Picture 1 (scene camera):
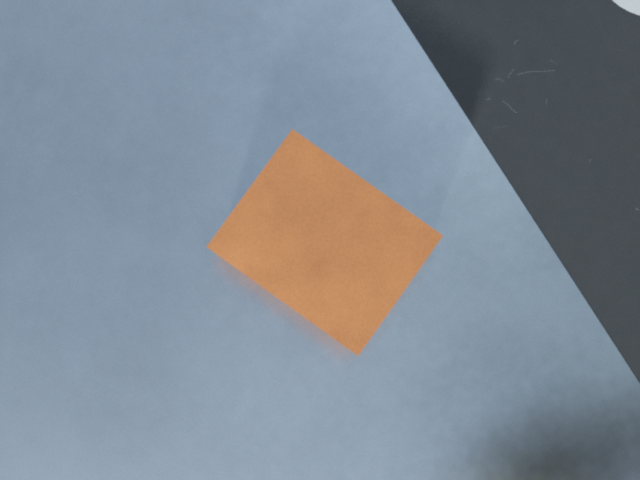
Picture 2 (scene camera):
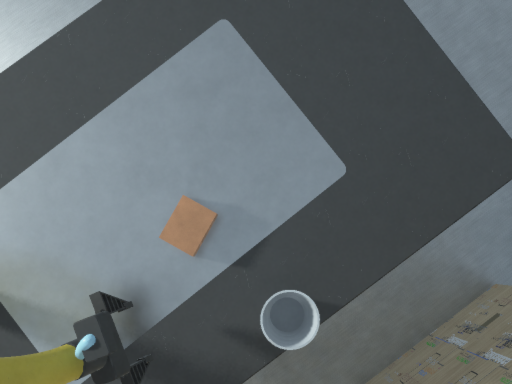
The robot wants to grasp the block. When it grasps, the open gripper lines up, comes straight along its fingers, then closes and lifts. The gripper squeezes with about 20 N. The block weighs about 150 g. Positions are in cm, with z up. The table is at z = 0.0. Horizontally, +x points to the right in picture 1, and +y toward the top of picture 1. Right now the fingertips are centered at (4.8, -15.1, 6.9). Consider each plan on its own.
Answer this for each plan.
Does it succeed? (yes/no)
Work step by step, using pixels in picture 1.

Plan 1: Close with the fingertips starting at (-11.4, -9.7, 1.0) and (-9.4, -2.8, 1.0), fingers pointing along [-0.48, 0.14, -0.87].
Open fingertips: (284, 318) and (332, 158)
Their height above the table: 1.0 cm
Way in: a finger hits the block at (340, 343).
Answer: no

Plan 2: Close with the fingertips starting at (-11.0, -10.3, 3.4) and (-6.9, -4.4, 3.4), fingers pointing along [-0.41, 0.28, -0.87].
Open fingertips: (292, 331) and (394, 184)
Their height above the table: 3.4 cm
Way in: clear.
The fingers overlap it by 1.0 cm from their tips.
Width at the pads: 5.8 cm
Once gripped, the pads press on it head-on.
Weight: about 150 g
Center of mass: (324, 245)
The pads can hold that.
Answer: yes

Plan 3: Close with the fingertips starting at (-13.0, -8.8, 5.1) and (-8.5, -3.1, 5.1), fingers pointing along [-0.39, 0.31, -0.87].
Open fingertips: (240, 293) and (355, 146)
Their height above the table: 5.1 cm
Way in: clear.
Between the pads: nothing. They close 0.9 cm short of it.
Answer: no

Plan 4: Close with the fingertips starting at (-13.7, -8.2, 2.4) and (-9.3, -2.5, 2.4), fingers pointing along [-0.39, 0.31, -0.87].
Open fingertips: (227, 280) and (334, 144)
Their height above the table: 2.4 cm
Way in: clear.
The fingers overlap it by 2.1 cm from their tips.
Width at the pads: 5.8 cm
Once gripped, the pads press on it head-on.
Weight: about 150 g
Center of mass: (324, 245)
The pads can hold that.
Answer: yes

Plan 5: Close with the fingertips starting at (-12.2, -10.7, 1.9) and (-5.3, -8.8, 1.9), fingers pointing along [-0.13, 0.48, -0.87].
Open fingertips: (264, 341) and (431, 295)
Their height above the table: 1.9 cm
Way in: clear.
The fingers overlap it by 2.5 cm from their tips.
They meet a corner or a slope.
That's too steep for friction to hold.
Answer: no

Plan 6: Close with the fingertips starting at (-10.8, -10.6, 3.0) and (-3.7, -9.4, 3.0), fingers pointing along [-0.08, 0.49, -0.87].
Open fingertips: (298, 338) and (473, 310)
Their height above the table: 3.0 cm
Way in: clear.
The fingers overlap it by 1.3 cm from their tips.
They meet a corner or a slope.
That's too steep for friction to hold.
Answer: no

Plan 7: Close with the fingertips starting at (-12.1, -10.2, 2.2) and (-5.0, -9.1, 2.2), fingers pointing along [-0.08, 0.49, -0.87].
Open fingertips: (267, 329) and (439, 302)
Their height above the table: 2.2 cm
Way in: clear.
The fingers overlap it by 2.3 cm from their tips.
They meet a corner or a slope.
That's too steep for friction to hold.
Answer: no

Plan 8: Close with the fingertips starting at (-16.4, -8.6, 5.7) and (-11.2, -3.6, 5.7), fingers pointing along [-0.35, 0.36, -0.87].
Open fingertips: (146, 287) and (285, 155)
Their height above the table: 5.7 cm
Way in: clear.
Between the pads: nothing. They close 1.7 cm short of it.
Answer: no
